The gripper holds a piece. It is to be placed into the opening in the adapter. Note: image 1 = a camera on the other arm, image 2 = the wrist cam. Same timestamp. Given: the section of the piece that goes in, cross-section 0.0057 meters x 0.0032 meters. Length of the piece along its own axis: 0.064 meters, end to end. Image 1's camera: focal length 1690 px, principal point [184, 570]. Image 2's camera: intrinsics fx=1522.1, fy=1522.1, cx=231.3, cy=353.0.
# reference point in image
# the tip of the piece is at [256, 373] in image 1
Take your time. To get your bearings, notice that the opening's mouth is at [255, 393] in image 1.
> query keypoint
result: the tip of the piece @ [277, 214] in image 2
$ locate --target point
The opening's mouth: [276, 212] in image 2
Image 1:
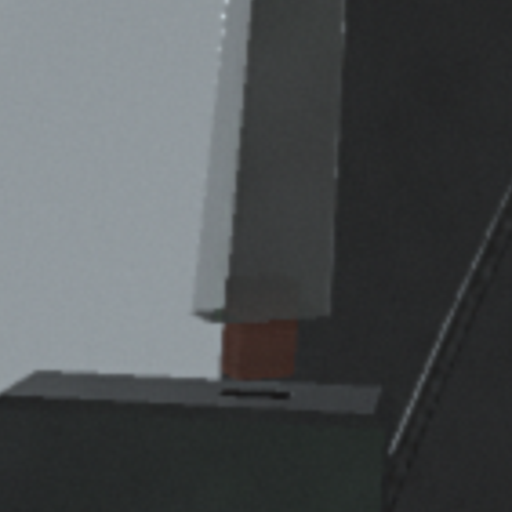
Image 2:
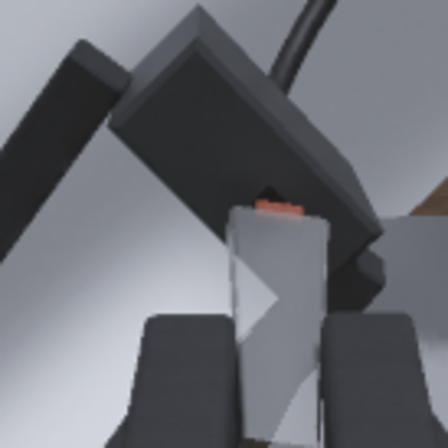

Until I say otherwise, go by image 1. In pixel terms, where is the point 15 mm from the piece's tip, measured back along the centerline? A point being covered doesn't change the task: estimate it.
[269, 202]
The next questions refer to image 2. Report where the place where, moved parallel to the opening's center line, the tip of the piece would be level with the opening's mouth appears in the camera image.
[276, 211]
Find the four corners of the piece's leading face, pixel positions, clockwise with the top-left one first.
[257, 199], [301, 206], [297, 229], [253, 223]
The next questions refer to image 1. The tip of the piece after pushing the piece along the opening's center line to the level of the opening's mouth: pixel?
[255, 393]
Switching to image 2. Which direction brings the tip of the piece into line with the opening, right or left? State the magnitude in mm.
0.0 mm
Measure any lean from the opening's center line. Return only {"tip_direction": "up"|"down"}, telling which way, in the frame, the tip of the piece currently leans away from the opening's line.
{"tip_direction": "up"}
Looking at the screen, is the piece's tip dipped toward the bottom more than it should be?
No
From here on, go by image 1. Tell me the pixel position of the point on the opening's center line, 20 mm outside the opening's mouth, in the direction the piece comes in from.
[263, 161]
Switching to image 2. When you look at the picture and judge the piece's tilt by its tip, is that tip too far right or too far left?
The tip is too far right.
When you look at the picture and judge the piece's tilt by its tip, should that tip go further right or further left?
The tip should go further left.
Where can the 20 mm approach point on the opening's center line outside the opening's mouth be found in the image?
[284, 249]
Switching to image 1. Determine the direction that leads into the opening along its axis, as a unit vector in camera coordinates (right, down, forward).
[-0.02, 0.96, 0.27]
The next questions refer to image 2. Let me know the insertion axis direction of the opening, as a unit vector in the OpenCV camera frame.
[-0.02, -0.30, 0.95]
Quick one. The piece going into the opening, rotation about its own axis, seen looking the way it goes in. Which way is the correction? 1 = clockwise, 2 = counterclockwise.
1
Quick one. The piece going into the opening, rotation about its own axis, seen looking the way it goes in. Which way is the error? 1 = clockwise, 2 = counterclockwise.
2
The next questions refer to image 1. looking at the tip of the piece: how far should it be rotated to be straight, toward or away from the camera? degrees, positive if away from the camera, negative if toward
-7°
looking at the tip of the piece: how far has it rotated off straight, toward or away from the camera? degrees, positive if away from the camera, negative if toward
+7°
